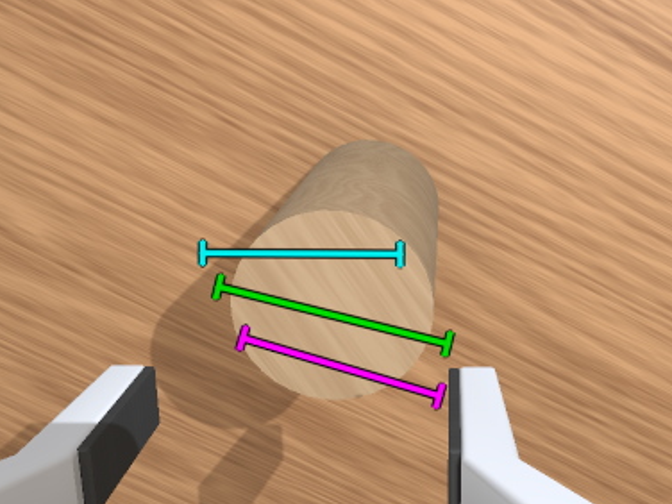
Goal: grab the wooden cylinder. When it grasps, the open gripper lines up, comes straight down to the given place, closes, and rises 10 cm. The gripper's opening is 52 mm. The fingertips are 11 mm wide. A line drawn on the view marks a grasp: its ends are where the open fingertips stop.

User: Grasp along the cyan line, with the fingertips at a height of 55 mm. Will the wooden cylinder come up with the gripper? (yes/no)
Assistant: no
